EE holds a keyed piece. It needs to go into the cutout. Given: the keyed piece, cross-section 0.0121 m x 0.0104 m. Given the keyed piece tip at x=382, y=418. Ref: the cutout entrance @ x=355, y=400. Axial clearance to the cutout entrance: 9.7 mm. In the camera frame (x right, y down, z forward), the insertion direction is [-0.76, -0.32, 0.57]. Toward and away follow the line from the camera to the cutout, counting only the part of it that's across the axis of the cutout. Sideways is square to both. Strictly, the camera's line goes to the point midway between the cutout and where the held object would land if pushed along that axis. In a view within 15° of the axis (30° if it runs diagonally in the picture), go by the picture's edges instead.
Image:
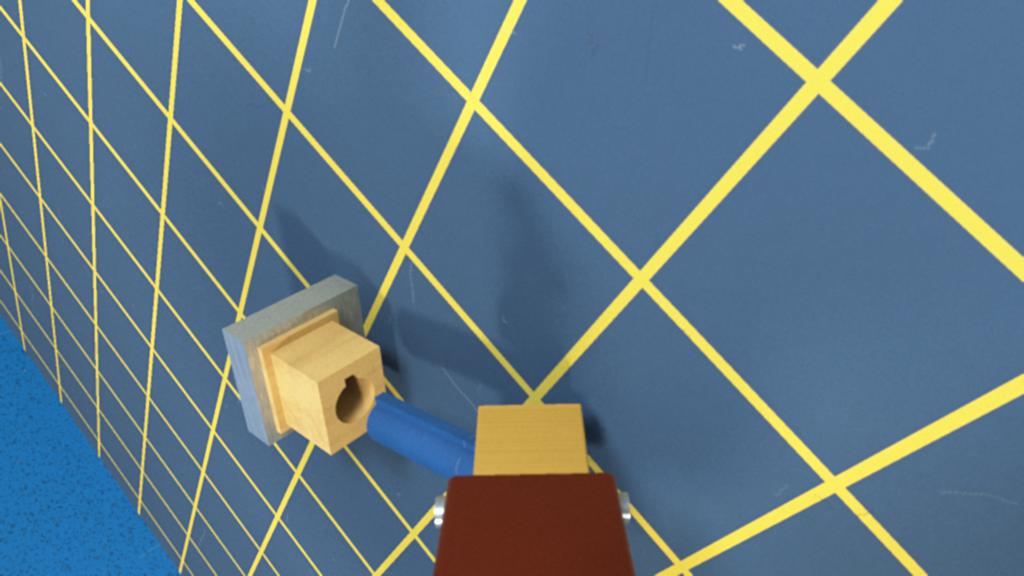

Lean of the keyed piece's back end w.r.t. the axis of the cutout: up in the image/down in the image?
up
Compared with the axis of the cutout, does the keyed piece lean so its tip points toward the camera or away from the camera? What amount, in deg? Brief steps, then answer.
Tip at x=382, y=418
20 mm back along its center line: x=442, y=448
If it were straight, that would be at x=443, y=456
The difference has a component of 4.6 px toward the camera
At about 2.62 px/mm, that's 4.6 / 2.62 = 1.8 mm
Its back end leans asin(1.8 / 20) = 5° that way, so its tip points away from the camera
Answer: 5° away
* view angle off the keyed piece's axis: 46°
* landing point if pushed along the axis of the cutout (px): x=355, y=401
